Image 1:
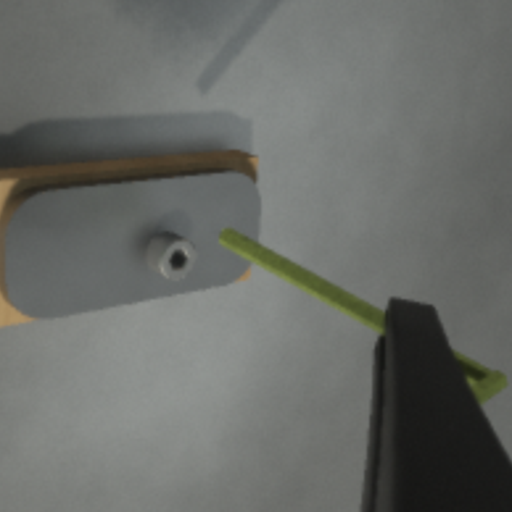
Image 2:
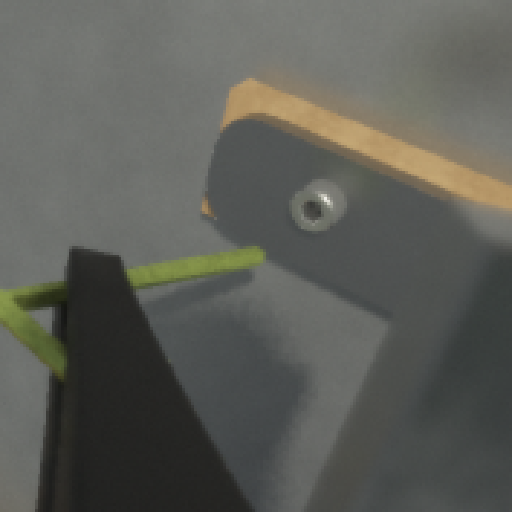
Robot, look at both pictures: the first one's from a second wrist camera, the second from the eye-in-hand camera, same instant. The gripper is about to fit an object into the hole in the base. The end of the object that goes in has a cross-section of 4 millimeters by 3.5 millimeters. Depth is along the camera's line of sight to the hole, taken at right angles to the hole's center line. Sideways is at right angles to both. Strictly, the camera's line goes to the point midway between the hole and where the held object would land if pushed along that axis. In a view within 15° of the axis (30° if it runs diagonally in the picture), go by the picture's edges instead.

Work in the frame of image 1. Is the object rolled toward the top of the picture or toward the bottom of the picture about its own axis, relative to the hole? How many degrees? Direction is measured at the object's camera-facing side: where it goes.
Can't tell exactly from this view: probably between 11° up and 22° down. I'd look again from closer, or from another side.

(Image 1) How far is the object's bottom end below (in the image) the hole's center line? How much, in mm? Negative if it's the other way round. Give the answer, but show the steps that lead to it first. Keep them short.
Tip at (224, 235), hole at (179, 259)
Gap along the axis ≈ 10.0 mm
Pushed straight in, it lands at (196, 222)
Its miss has a component of 41.1 px toward the top of the picture
Scale that way ≈ 4.71 px/mm
Offset = 41.1 / 4.71 = 8.7 mm
Answer: -8.7

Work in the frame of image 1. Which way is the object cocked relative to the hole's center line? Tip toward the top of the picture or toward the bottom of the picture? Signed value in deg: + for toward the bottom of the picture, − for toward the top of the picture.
-3

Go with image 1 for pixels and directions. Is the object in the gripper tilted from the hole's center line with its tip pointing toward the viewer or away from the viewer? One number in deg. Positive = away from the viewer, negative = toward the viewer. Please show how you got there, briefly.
If it were straight, the object would be seen about 40° from end-on
It's seen about 57° from end-on
Its tail end leans 57 - 40 = 17° away from the viewer, so its tip points toward the viewer
Answer: -17
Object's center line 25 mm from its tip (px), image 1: (319, 287)
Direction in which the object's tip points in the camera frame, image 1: [-0.78, -0.44, 0.44]
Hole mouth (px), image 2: (310, 212)
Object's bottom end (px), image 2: (258, 256)
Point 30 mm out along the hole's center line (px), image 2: (230, 273)
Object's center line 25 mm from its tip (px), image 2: (169, 272)
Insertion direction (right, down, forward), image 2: [0.66, -0.38, 0.65]
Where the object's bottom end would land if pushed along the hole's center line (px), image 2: (283, 236)

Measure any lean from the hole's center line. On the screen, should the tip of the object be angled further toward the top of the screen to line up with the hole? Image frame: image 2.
Yes

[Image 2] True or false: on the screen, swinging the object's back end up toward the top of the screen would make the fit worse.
True

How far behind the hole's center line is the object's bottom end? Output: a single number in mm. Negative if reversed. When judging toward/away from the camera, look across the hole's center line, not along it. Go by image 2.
8.7

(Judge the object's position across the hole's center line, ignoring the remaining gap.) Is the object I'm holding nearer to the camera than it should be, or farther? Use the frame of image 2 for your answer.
It's farther than it should be.
